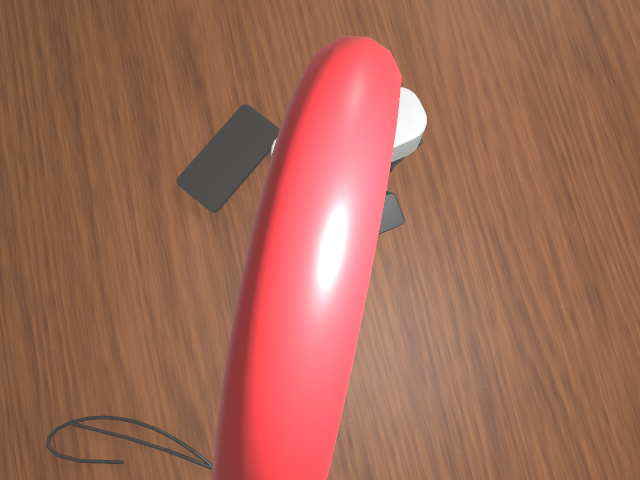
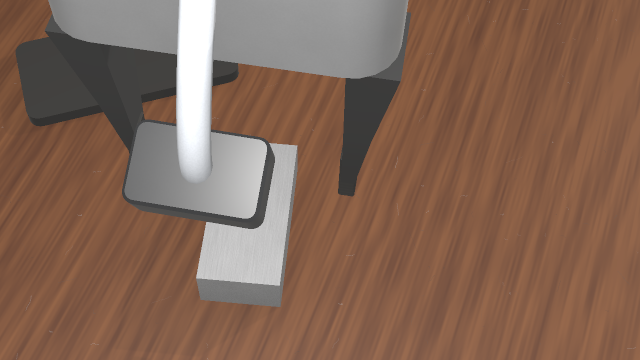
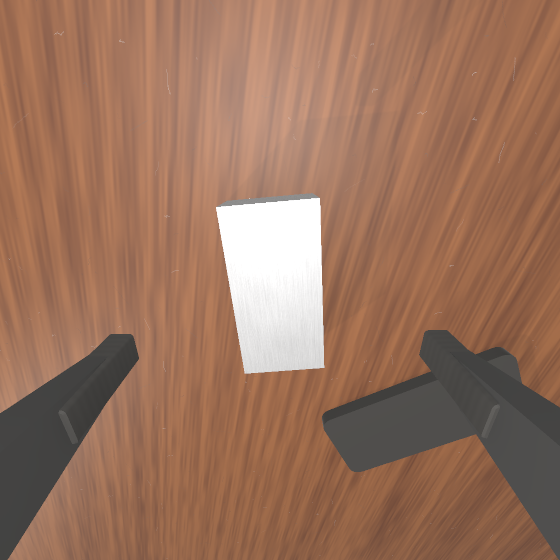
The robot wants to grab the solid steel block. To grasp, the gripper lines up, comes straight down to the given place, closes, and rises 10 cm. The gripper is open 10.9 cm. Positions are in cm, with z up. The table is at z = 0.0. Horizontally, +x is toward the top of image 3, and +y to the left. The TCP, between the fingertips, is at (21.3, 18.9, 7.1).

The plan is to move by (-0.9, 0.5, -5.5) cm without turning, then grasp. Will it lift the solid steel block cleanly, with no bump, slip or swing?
Yes
